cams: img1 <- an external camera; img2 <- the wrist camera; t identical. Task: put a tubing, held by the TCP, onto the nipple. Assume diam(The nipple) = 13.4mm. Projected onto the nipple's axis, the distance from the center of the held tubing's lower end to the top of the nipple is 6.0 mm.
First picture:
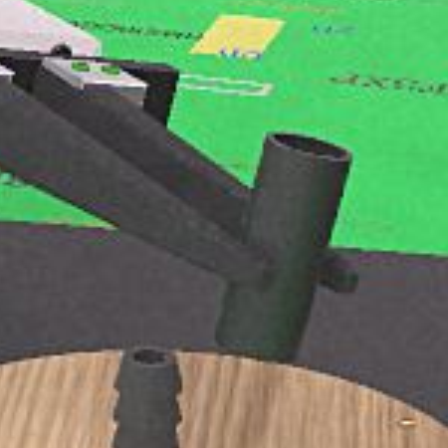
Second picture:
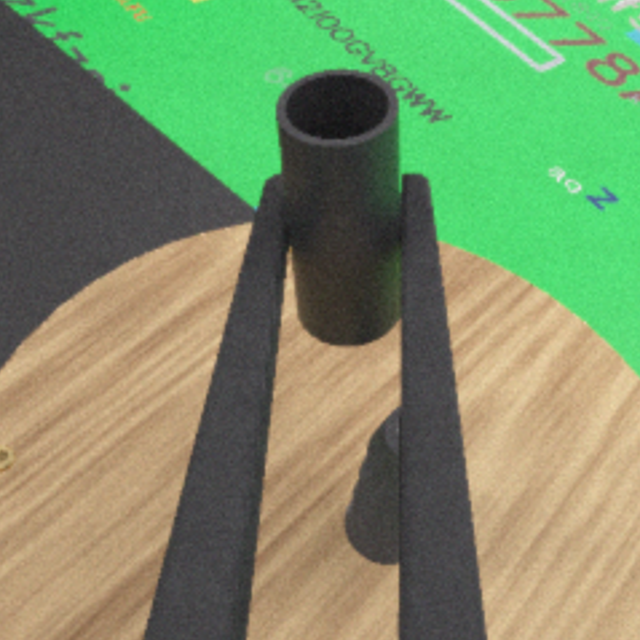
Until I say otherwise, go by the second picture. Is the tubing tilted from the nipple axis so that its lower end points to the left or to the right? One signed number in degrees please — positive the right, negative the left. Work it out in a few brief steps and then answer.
Lower end at (349, 305)
30 mm back along its center line: (340, 160)
If it were straight, that would be at (387, 166)
The difference has a component of 46.6 px to the left
At about 7.25 px/mm, that's 46.6 / 7.25 = 6.4 mm
Its rear end leans asin(6.4 / 30) = 12° that way, so its lower end points to the right
Answer: 12
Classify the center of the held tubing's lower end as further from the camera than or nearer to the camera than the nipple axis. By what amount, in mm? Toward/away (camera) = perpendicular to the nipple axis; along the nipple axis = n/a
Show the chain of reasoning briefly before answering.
The second picture: lower end at (349, 305), nipple at (419, 433)
The first picture: lower end at (255, 347), nipple at (149, 356)
Let g be the gap along the axis, d the offset away from the second picture's camera, and s the offset to the right in the second picture
s ≈ -15.7 mm
In the second picture it looks 13.5 mm out along the axis: 0.58 g + 0.81 d + 0.07 s = 13.5
In the first picture it looks 2.6 mm out along the axis: 0.92 g - 0.37 d - 0.14 s = 2.6
Solving: g = 6.0 mm, d = 13.8 mm
Answer: Further, 13.8 mm
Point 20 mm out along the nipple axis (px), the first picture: (154, 258)
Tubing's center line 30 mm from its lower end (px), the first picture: (296, 195)
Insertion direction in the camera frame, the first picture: [-0.01, 0.91, 0.42]
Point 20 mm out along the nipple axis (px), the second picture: (450, 349)
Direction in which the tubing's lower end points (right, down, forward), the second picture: [0.01, 0.80, 0.61]
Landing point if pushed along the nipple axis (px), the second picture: (343, 330)
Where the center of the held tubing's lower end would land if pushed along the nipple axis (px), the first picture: (253, 377)
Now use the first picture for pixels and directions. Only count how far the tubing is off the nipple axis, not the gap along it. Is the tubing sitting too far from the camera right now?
No
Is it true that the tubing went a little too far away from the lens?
No
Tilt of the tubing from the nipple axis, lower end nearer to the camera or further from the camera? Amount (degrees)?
Nearer, 6°
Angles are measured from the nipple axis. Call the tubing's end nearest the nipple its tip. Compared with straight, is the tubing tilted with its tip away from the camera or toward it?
It's tilted with its tip toward the camera.
